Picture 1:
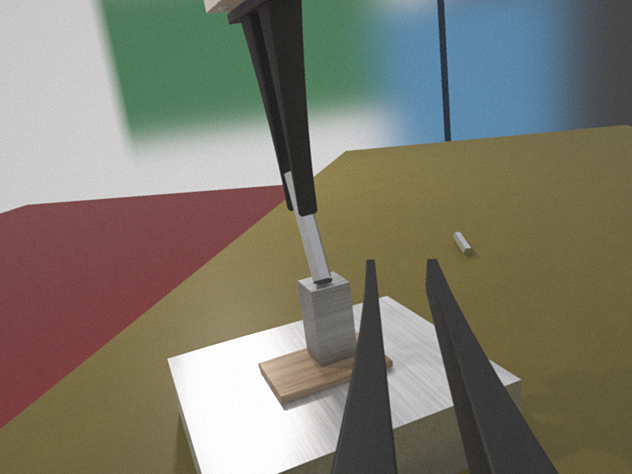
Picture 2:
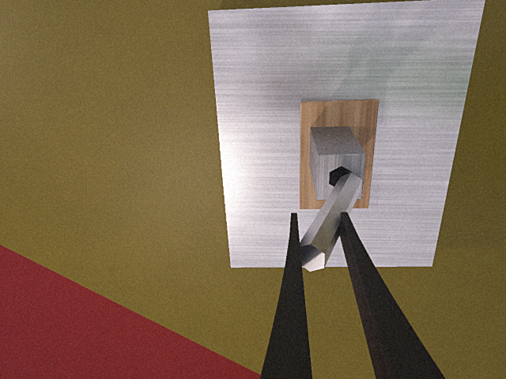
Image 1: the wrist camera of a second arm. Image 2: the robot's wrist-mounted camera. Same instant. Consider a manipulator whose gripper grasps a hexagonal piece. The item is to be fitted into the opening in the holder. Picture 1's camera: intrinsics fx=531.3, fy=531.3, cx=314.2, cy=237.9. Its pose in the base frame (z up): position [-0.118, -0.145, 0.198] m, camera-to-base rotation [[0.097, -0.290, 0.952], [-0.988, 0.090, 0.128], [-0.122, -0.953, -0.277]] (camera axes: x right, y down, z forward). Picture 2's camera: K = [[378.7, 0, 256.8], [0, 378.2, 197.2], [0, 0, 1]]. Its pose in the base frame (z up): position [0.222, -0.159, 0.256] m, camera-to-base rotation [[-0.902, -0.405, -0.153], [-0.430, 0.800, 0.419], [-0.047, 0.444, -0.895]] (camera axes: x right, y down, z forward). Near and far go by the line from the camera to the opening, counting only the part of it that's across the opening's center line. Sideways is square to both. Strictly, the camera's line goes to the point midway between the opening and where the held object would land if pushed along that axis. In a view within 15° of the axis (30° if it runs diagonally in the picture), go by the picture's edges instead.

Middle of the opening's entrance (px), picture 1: x=322, y=280
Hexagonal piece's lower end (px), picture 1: x=322, y=279
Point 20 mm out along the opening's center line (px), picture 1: x=318, y=247
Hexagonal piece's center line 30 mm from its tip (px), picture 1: x=308, y=227
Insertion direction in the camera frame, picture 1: [0.12, 0.95, 0.28]
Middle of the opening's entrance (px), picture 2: x=340, y=177
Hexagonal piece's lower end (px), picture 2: x=350, y=183
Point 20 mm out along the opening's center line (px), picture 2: x=347, y=196
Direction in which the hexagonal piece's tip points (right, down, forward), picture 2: [0.41, -0.43, 0.81]
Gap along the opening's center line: 2.9 mm
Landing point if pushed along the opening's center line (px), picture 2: x=349, y=181
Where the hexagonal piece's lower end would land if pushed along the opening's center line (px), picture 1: x=323, y=283

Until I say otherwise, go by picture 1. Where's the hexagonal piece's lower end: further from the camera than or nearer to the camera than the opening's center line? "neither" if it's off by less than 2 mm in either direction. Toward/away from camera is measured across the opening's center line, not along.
Nearer

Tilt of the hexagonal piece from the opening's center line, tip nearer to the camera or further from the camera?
Nearer

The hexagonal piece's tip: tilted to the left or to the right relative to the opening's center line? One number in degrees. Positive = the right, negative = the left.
8

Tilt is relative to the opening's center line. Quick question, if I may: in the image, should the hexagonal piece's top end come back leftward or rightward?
It should come back 8° rightward.
